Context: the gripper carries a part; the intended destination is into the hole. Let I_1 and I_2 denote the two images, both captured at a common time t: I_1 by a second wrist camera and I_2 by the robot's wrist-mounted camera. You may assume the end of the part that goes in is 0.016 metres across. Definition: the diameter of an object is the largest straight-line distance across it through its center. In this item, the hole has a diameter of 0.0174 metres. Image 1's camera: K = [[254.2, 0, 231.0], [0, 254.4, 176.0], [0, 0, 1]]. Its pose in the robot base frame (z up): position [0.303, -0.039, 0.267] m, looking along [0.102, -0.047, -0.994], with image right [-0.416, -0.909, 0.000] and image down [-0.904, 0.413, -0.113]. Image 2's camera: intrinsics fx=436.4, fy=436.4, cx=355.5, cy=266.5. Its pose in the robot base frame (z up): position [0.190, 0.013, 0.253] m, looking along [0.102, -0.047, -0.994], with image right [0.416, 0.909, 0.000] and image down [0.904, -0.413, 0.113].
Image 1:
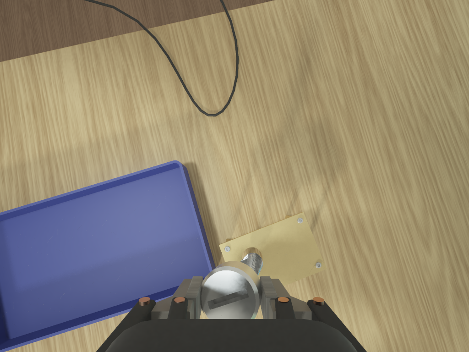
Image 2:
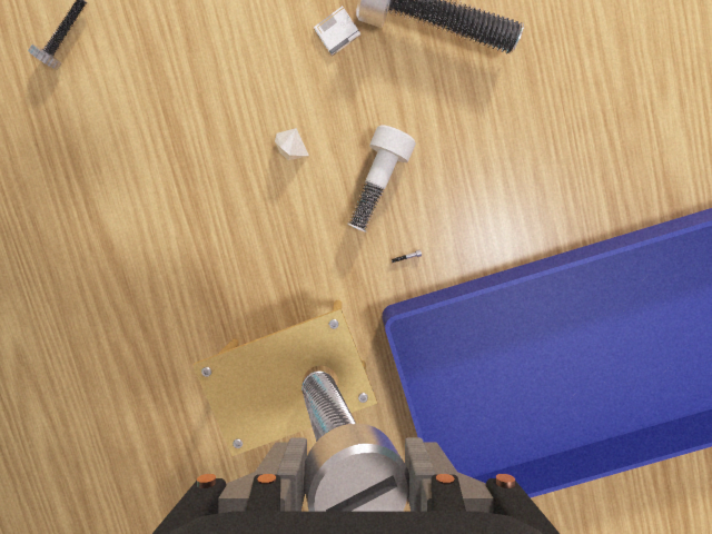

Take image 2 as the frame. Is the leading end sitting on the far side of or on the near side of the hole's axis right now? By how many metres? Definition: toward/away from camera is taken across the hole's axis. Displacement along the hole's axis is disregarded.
near side, 0.002 m
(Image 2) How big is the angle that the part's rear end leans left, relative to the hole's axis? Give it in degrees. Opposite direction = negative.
-13
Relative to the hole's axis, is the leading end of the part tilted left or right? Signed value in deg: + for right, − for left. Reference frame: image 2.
-13
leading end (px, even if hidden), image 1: (253, 262)
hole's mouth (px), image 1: (252, 257)
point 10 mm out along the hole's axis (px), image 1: (253, 260)
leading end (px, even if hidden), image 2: (318, 386)
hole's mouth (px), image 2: (320, 382)
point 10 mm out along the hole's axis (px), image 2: (318, 390)
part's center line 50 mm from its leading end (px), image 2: (339, 439)
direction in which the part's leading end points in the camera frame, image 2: [-0.23, -0.11, 0.97]
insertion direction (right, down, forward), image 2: [0.00, -0.11, 0.99]
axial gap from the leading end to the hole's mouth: 0.009 m
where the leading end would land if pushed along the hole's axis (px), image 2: (320, 379)
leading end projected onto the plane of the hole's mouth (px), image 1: (252, 259)
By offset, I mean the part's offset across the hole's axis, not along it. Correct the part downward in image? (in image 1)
No
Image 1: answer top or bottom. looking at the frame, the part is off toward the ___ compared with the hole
bottom
